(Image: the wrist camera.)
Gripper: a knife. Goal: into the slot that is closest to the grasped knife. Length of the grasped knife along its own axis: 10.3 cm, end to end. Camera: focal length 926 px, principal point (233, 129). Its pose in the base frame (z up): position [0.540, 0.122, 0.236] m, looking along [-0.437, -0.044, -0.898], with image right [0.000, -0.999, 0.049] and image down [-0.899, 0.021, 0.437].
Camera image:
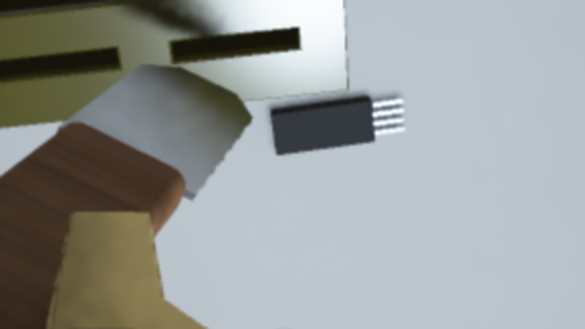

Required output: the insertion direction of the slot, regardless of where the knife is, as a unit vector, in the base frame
[0.00, 0.00, -1.00]

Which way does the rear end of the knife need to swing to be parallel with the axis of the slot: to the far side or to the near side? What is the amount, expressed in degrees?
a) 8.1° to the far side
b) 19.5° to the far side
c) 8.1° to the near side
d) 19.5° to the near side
a

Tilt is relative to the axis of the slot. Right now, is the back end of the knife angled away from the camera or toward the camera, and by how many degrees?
Toward the camera, 8.1 degrees

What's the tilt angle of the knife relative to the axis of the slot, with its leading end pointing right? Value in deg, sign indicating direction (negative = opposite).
16.9

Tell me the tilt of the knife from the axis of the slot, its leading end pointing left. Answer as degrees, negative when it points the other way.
-16.9

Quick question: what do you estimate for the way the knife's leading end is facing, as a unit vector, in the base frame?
[-0.11, -0.30, -0.95]

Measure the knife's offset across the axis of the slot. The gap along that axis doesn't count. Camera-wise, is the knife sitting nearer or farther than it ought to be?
farther

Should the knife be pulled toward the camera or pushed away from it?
pulled

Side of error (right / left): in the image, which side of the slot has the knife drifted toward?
Left

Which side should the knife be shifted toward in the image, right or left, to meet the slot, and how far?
Right, 6.0 mm

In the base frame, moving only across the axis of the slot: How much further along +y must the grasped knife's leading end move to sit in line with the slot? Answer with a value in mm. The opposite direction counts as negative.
-5.8

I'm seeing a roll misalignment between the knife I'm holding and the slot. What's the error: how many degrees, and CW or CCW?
27.0° CW

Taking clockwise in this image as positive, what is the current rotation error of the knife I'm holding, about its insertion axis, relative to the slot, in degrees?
+27.0°
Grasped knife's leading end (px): (208, 81)
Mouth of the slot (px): (235, 45)
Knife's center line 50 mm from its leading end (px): (108, 180)
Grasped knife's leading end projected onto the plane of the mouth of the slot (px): (206, 55)
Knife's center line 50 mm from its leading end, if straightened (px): (216, 219)
